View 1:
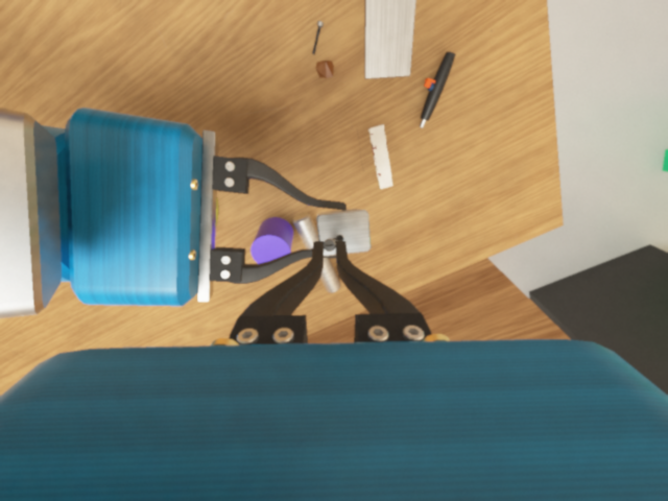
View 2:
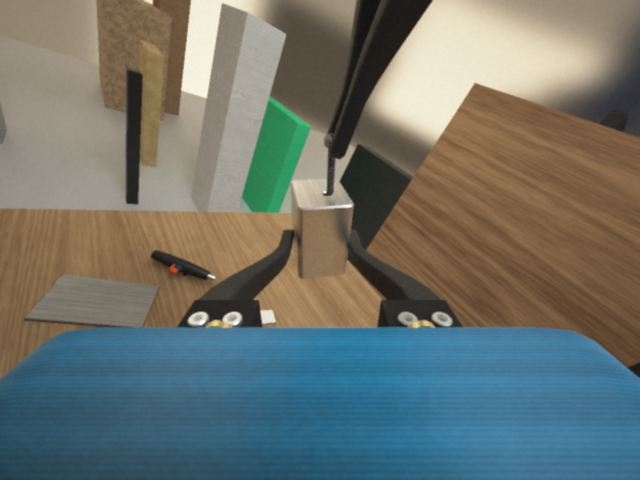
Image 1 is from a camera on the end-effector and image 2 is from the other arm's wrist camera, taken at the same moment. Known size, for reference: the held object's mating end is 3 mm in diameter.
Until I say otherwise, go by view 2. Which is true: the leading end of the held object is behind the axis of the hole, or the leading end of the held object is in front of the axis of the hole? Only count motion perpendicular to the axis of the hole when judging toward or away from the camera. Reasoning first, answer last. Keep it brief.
Tip at (330, 193), hole at (327, 193)
Gap along the axis ≈ 1.8 mm
Pushed straight in, it lands at (329, 197)
Its miss has a component of 3.2 px toward the viewer
Scale that way ≈ 1.06 px/mm
Offset = 3.2 / 1.06 = 3.0 mm
So: In front

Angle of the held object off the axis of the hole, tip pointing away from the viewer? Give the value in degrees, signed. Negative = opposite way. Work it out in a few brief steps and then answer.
Tip at (330, 193)
20 mm back along its center line: (332, 145)
If it were straight, that would be at (333, 142)
The difference has a component of 2.5 px toward the viewer
At about 0.78 px/mm, that's 2.5 / 0.78 = 3.2 mm
Its tail end leans asin(3.2 / 20) = 9° that way, so its tip points away from the viewer
So: +9

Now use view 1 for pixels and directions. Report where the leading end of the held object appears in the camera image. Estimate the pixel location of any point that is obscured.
(334, 240)

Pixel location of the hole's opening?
(340, 238)

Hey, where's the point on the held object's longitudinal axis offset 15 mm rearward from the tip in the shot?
(331, 243)

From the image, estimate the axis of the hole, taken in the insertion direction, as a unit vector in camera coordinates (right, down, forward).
[-0.06, -0.17, 0.98]

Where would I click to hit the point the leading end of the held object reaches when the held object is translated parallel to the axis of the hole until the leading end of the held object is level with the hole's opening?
(334, 240)

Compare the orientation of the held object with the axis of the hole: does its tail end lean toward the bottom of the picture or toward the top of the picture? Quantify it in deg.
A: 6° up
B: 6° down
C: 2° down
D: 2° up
D

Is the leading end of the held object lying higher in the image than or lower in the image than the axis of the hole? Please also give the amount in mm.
Lower, 0.8 mm

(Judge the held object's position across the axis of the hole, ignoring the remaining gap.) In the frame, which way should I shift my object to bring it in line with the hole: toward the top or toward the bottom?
top
